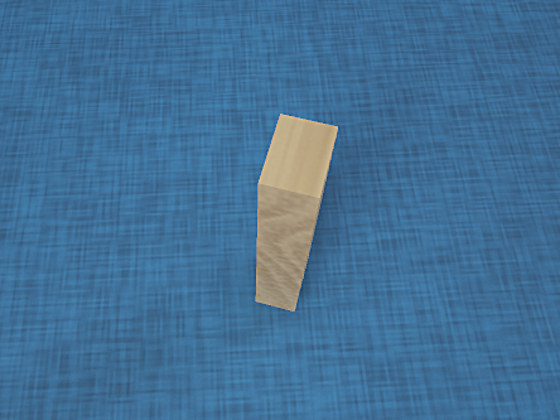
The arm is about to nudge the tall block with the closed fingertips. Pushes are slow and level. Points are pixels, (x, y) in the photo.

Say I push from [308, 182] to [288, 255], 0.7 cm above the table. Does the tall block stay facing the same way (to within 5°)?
Yes.
